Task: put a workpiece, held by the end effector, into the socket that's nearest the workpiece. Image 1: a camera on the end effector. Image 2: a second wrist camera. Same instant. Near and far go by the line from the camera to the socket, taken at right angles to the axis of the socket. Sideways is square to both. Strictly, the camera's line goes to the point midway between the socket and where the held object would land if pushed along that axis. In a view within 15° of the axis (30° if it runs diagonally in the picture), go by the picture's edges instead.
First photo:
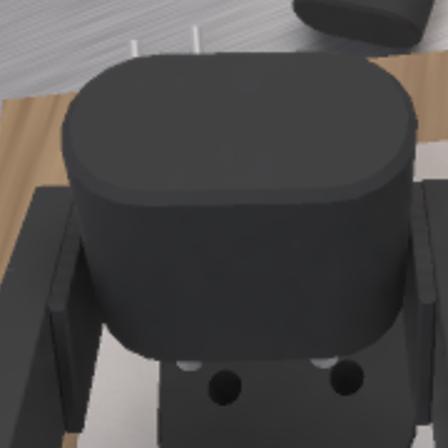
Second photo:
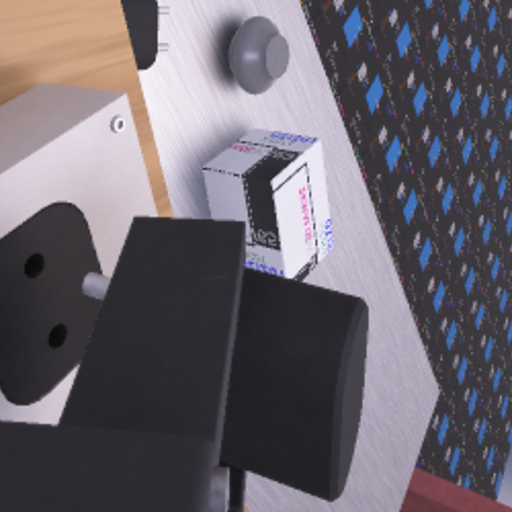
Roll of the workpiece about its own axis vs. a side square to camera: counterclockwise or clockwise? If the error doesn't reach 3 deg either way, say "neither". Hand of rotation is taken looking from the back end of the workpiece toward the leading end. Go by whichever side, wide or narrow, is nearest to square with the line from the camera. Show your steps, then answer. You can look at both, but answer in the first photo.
Across its leading end, its midline runs from (176, 359) to (338, 355)
Square to the camera, that would run from (176, 365) to (338, 348)
So it's rolled about 5° clockwise
Answer: Clockwise
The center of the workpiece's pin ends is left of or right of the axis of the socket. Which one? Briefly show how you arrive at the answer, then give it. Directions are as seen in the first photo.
Leading end at (257, 357), socket at (285, 382)
Gap along the axis ≈ 14.7 mm
Pushed straight in, it lands at (279, 384)
Its miss has a component of 6.0 px left
Scale that way ≈ 6.42 px/mm
Offset = 6.0 / 6.42 = 0.9 mm
Answer: Left
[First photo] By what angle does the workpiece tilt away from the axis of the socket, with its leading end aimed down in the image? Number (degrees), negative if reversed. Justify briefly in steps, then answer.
Leading end at (257, 357)
50 mm back along its center line: (241, 141)
If it were straight, that would be at (156, 229)
The difference has a component of 89.6 px up in the image
At about 8.29 px/mm, that's 89.6 / 8.29 = 10.8 mm
Its back end leans asin(10.8 / 50) = 12° that way, so its leading end points down in the image
Answer: 12
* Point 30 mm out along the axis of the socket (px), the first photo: (238, 322)
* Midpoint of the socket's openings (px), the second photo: (46, 301)
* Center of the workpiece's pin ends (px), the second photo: (91, 317)
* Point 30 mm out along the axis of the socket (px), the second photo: (148, 343)
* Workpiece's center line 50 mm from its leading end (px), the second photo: (329, 394)
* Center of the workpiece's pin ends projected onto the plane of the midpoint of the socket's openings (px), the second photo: (44, 298)
